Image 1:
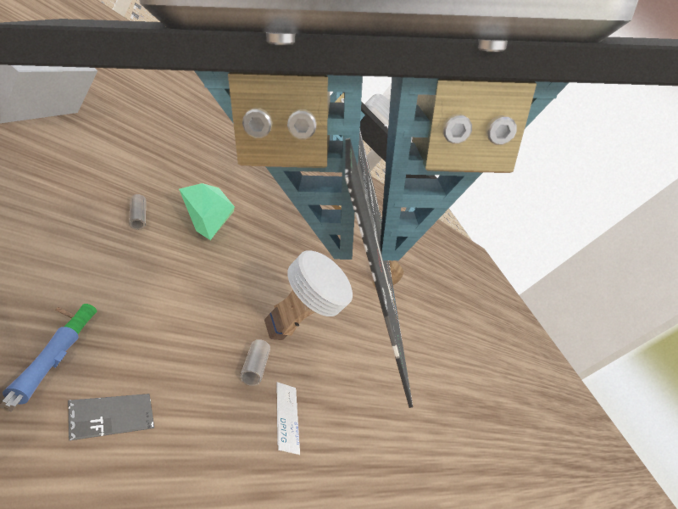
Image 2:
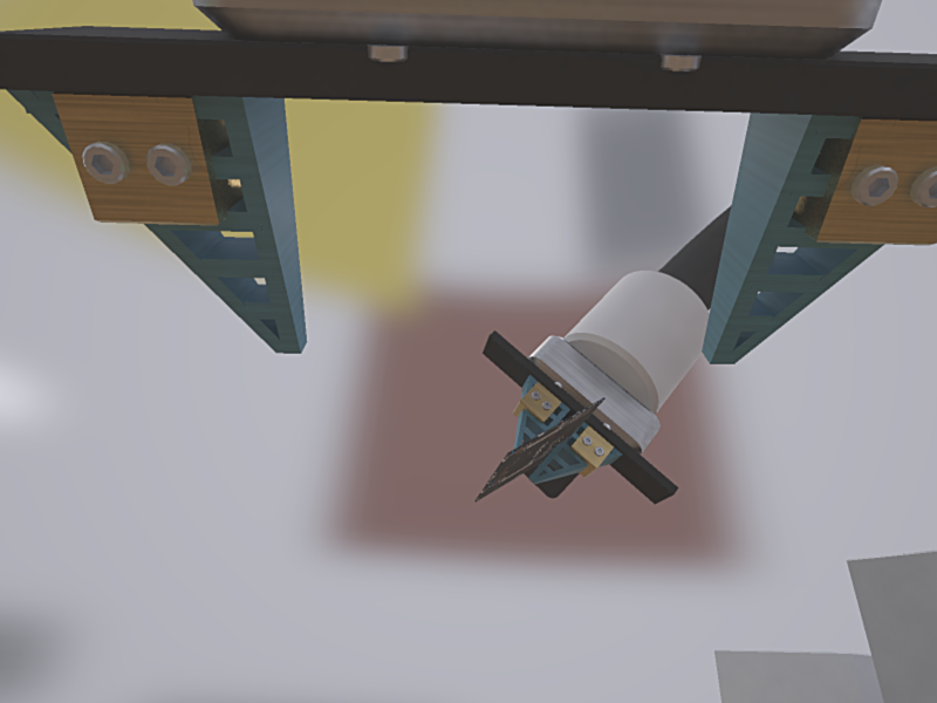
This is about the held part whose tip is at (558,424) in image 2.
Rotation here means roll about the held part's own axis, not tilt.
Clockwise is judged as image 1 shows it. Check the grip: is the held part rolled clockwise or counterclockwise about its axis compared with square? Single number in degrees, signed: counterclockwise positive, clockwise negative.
17
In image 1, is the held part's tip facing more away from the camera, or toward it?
away
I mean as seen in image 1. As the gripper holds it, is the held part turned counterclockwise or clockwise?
counterclockwise
